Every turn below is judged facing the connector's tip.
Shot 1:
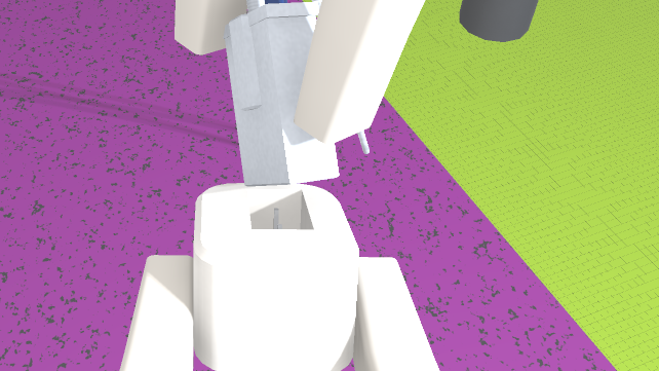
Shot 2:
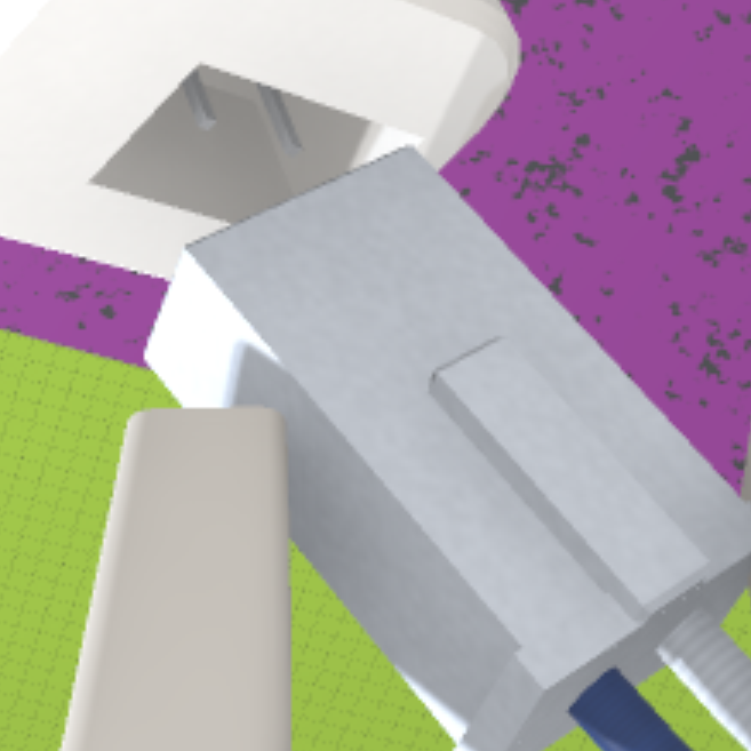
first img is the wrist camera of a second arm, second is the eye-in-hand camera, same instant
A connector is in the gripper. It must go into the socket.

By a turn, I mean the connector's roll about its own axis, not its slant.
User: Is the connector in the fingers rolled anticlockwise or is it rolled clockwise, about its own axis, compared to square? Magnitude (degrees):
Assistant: Anticlockwise, 21 degrees
